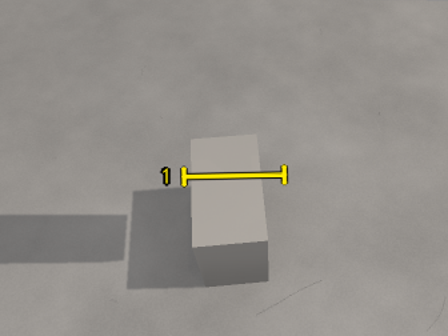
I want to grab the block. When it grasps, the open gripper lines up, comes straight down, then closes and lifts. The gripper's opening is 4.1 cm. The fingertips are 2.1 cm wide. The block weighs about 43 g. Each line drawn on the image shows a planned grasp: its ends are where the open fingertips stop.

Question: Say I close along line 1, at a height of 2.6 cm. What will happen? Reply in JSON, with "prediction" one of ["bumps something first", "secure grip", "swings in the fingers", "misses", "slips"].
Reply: {"prediction": "secure grip"}
